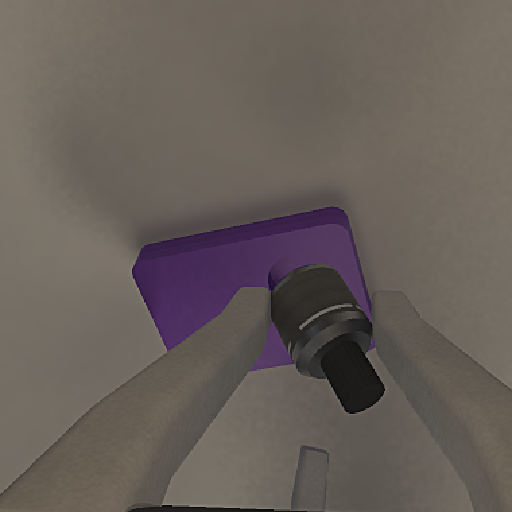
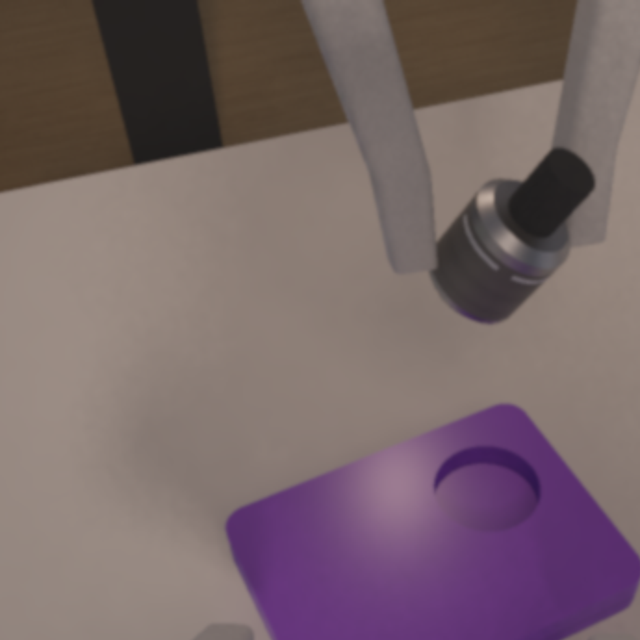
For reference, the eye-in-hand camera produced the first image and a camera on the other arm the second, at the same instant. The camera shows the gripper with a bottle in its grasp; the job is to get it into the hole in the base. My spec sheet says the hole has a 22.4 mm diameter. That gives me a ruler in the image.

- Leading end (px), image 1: [300, 287]
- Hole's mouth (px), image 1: [303, 281]
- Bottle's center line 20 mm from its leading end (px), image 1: [336, 349]
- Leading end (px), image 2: [467, 286]
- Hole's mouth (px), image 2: [487, 487]
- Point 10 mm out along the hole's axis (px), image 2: [489, 457]
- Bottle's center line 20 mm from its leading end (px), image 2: [525, 221]
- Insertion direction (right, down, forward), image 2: [0.03, 0.62, 0.78]
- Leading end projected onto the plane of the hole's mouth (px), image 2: [460, 403]
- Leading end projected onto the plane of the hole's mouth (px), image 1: [305, 216]
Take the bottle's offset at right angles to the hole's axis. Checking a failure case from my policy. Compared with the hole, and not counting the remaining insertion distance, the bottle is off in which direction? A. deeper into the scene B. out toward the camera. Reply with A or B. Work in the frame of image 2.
A
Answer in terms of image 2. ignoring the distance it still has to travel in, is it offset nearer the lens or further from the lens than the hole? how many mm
further from the lens, 23.0 mm
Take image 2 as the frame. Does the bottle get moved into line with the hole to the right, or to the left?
right
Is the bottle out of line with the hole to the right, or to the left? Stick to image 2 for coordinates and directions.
left
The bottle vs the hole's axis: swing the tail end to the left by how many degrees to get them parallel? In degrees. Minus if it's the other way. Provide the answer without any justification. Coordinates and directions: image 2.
+30
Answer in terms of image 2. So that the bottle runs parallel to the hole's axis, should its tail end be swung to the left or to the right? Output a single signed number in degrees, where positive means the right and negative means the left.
-30
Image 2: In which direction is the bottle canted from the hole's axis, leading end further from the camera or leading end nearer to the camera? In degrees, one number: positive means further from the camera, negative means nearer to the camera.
+4
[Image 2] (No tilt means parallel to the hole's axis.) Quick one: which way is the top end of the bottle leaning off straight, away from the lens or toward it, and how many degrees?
Toward the lens, 4°
